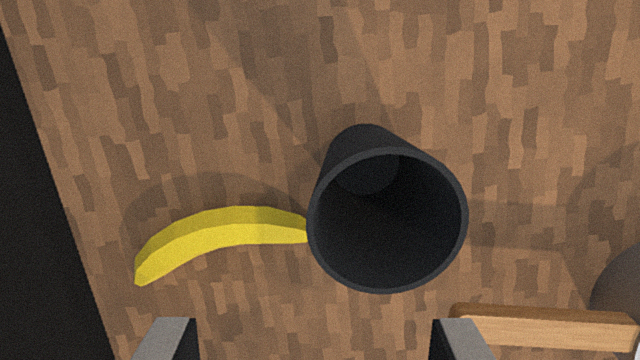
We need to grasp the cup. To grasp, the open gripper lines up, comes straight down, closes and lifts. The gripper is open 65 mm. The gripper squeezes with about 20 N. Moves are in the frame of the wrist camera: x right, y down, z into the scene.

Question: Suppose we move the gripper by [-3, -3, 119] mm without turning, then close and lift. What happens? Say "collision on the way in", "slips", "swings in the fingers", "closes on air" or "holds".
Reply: collision on the way in

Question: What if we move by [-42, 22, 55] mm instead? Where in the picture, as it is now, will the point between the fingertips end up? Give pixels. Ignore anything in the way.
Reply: [214, 349]

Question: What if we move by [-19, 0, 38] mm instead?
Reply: [265, 308]
